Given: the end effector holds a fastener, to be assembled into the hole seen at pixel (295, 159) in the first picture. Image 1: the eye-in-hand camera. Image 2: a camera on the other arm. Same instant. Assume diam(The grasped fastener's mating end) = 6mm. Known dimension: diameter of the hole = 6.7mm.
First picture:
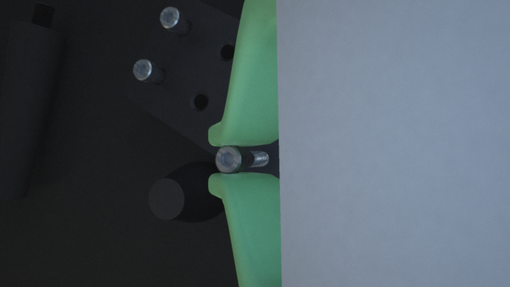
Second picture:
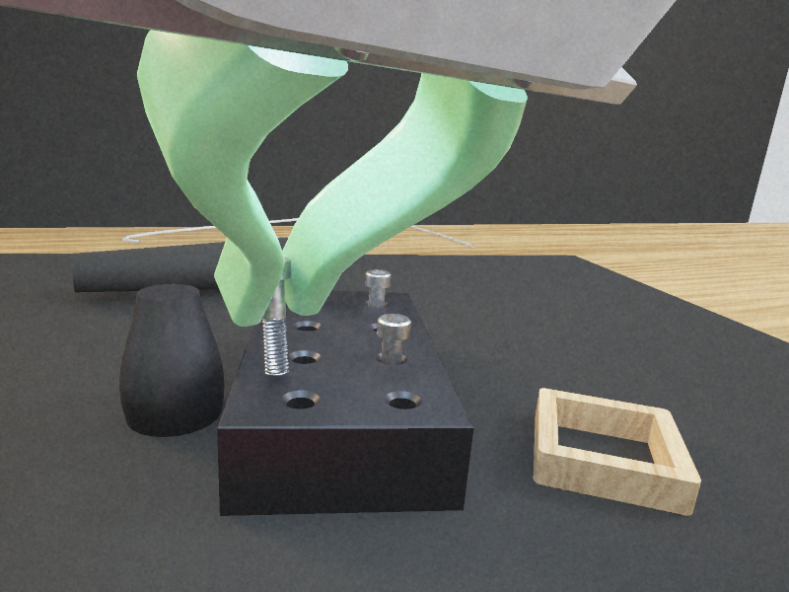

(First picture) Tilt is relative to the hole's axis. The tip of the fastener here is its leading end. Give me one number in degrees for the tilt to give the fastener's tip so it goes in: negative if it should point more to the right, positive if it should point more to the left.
+7°

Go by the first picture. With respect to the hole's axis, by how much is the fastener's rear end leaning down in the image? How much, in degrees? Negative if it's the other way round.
0

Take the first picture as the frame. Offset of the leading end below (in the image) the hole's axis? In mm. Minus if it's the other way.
-0.3
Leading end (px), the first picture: [262, 158]
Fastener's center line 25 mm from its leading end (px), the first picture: [233, 159]
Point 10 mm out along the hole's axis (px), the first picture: [290, 159]
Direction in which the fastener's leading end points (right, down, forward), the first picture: [0.40, 0.06, 0.92]
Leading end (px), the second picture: [276, 372]
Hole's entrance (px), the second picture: [300, 399]
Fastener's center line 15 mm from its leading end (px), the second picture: [274, 314]
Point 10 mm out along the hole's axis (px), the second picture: [301, 360]
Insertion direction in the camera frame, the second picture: [-0.07, 0.95, 0.30]
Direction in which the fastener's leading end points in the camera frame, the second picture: [0.00, 0.98, 0.21]
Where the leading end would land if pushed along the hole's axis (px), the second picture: [276, 378]
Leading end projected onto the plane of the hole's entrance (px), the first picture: [263, 158]

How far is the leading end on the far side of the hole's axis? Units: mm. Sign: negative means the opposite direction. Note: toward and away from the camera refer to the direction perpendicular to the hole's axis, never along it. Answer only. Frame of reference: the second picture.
11.6
